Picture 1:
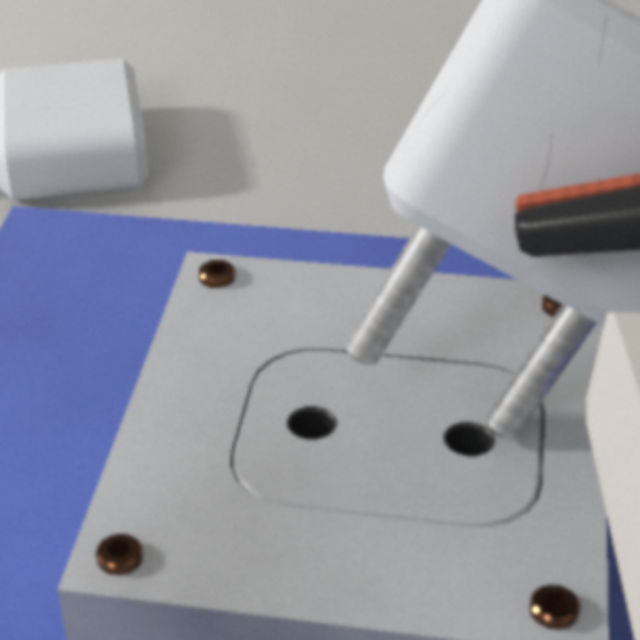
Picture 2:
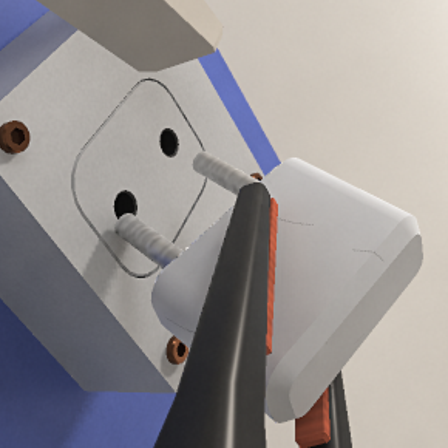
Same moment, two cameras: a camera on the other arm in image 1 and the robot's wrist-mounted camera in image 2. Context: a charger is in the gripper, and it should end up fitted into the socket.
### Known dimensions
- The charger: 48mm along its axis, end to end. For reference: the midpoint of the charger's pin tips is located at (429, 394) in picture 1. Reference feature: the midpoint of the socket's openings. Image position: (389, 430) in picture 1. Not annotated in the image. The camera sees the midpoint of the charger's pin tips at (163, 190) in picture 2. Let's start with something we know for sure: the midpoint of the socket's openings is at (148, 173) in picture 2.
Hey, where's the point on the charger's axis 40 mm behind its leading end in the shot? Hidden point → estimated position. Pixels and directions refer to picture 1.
(622, 98)
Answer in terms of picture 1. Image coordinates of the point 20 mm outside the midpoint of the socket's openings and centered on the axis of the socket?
(396, 297)
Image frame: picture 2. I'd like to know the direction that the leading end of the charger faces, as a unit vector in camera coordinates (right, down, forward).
[-0.74, -0.29, 0.61]
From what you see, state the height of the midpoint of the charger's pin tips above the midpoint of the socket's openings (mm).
5.1 mm
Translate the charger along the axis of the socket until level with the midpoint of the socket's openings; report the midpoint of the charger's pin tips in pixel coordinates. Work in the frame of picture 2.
(142, 193)
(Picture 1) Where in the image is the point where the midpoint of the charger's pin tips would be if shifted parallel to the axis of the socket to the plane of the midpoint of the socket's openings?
(427, 426)
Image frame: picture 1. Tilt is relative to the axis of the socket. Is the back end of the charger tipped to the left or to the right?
right
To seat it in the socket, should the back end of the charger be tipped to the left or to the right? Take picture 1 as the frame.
left
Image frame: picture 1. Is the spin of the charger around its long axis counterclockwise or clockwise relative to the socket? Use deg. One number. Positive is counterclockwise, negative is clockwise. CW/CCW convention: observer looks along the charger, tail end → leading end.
0
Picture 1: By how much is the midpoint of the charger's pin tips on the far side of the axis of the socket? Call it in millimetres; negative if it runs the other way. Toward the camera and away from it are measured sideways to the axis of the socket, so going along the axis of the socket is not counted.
1.2
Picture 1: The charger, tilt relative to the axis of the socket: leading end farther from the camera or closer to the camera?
Closer
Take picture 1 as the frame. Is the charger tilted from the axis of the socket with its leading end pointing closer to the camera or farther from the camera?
Closer
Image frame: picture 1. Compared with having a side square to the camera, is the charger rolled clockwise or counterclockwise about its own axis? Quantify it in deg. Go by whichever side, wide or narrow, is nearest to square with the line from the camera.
Counterclockwise, 13°
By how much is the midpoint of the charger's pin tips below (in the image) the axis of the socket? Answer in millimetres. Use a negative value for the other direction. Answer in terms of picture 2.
3.8
